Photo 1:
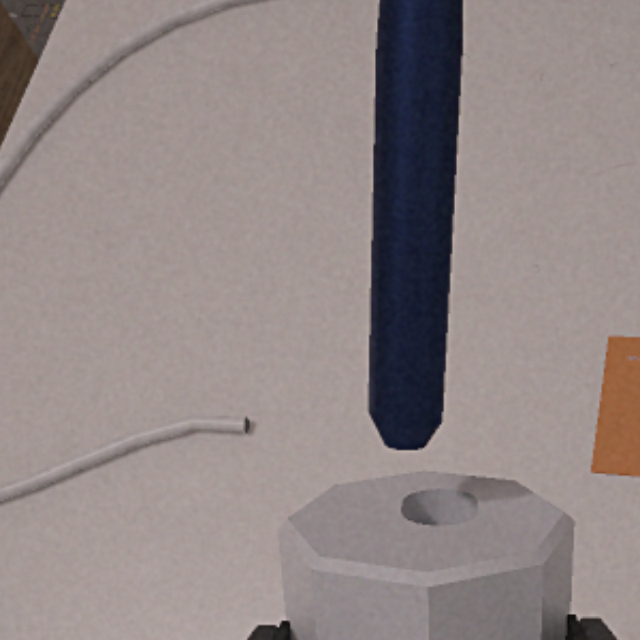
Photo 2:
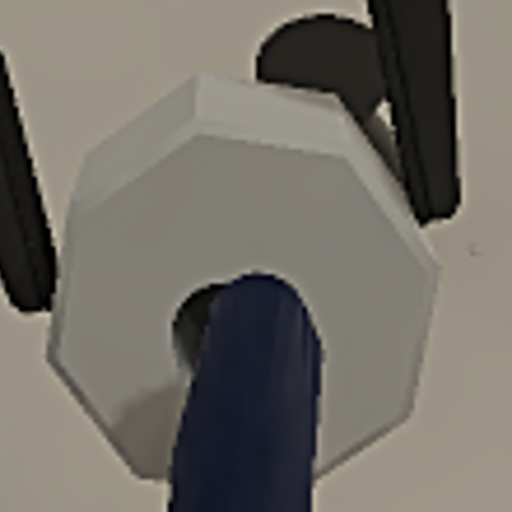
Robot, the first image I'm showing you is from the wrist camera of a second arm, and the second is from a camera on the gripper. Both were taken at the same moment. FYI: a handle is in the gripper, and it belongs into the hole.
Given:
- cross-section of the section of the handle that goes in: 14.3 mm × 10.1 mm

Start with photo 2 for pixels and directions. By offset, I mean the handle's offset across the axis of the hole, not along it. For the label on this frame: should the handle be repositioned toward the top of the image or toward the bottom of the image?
Bottom

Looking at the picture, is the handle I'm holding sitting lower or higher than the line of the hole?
higher

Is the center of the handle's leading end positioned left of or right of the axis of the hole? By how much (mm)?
4.0 mm right

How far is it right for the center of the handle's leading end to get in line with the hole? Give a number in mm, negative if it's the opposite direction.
-4.0

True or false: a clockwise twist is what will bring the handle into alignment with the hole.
True

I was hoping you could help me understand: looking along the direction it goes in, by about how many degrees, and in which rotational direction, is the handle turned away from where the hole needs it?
10° counterclockwise

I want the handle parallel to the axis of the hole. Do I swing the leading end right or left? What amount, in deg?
4° left
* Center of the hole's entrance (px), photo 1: (440, 506)
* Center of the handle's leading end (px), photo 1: (403, 441)
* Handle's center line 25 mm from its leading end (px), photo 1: (410, 264)
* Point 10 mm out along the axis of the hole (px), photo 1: (439, 444)
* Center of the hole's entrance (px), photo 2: (229, 352)
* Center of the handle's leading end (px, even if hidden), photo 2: (268, 328)
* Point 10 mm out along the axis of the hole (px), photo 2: (229, 376)
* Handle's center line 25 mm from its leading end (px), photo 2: (256, 397)
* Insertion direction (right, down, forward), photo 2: [0.03, -0.29, 0.96]
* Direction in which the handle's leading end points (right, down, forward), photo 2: [0.10, -0.30, 0.95]
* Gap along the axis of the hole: 12.0 mm
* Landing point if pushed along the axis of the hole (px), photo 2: (265, 301)
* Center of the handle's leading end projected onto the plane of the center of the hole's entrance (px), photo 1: (406, 518)

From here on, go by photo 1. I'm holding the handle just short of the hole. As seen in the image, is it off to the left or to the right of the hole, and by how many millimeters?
To the left, 5.2 mm

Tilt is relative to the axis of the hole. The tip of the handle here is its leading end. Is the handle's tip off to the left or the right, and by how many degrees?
The left, 4°
